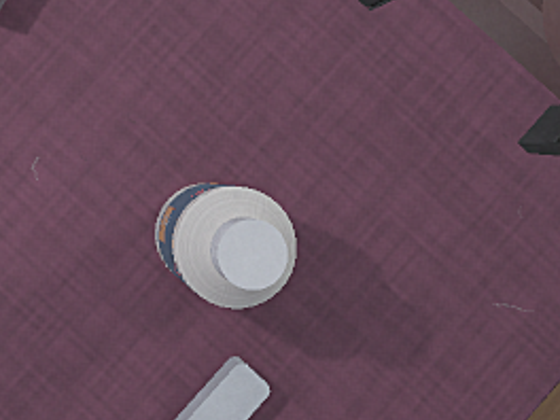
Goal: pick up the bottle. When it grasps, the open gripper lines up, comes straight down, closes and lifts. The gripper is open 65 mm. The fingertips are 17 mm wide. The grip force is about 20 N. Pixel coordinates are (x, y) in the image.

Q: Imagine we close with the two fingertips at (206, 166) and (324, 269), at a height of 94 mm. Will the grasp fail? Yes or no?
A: Yes
